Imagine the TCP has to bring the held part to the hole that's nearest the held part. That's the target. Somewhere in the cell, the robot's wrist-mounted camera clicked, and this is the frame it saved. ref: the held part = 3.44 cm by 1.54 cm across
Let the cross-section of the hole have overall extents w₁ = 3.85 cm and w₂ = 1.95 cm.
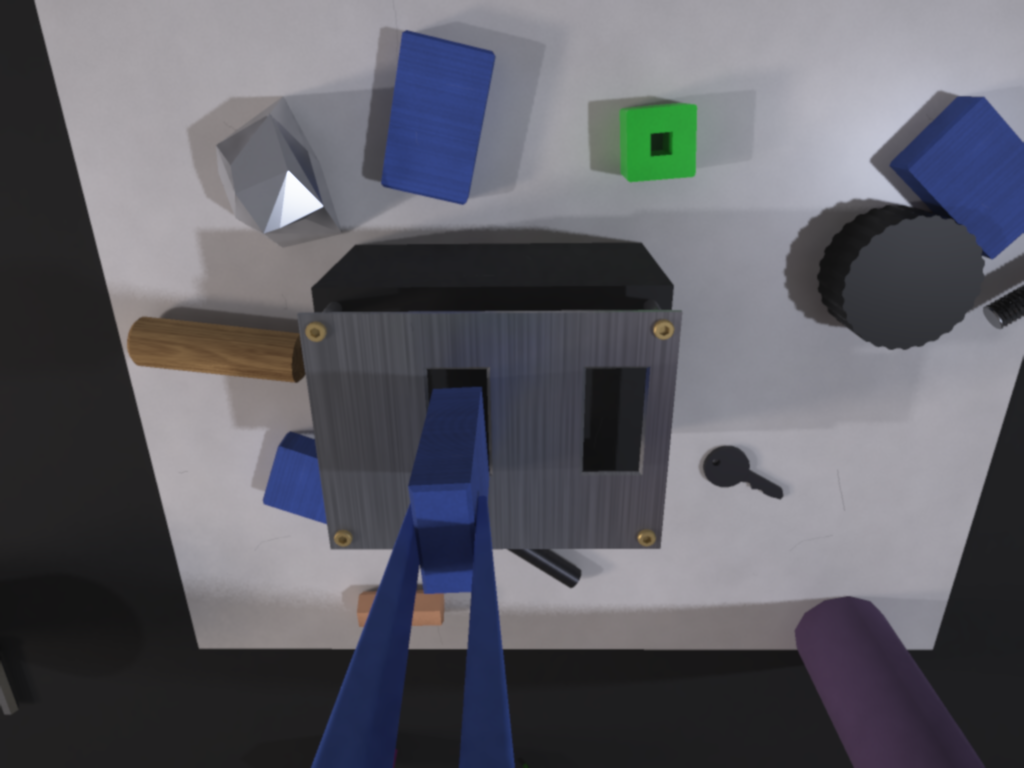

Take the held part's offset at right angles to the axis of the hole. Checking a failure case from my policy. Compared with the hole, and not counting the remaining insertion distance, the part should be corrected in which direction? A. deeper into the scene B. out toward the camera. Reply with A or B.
B

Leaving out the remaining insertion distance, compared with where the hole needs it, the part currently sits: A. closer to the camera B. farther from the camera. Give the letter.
B

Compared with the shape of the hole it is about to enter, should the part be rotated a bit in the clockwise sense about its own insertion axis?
Yes

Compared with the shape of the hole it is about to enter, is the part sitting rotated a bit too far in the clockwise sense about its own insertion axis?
No

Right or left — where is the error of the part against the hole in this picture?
Right

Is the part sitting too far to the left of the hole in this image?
No

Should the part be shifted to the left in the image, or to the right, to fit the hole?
It should be shifted to the left.
